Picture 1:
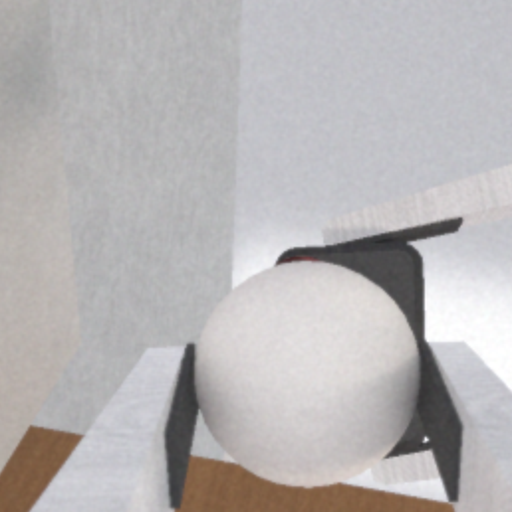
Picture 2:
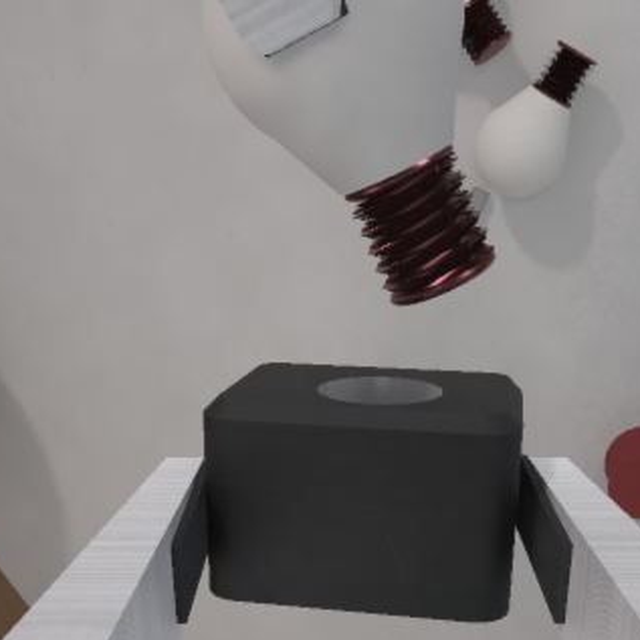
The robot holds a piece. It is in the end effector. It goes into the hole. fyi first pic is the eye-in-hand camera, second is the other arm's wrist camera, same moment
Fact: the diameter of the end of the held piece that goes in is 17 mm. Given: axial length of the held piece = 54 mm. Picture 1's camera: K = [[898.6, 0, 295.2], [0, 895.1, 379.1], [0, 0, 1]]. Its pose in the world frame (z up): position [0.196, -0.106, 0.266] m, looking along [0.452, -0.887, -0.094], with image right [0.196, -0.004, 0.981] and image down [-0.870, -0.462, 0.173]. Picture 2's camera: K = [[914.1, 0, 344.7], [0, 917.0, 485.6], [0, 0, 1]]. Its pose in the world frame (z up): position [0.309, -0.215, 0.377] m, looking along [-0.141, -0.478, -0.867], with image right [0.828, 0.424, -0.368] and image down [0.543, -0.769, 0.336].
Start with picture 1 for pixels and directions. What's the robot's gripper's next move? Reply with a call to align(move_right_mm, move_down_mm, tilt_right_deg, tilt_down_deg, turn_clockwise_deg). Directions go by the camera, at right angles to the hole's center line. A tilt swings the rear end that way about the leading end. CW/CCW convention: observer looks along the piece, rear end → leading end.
align(10.4, 7.2, -8, -24, 0)
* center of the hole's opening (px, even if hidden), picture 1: (361, 339)
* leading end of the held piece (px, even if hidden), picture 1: (301, 297)
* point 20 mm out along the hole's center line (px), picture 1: (353, 332)
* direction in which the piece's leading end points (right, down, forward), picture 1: [-0.02, -0.40, 0.92]
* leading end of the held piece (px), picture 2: (443, 281)
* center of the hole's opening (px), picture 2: (379, 389)
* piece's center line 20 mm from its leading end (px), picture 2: (387, 146)
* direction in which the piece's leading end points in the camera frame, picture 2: [0.42, 0.84, 0.35]
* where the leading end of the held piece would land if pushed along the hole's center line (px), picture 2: (439, 377)
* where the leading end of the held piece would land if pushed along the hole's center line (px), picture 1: (310, 304)
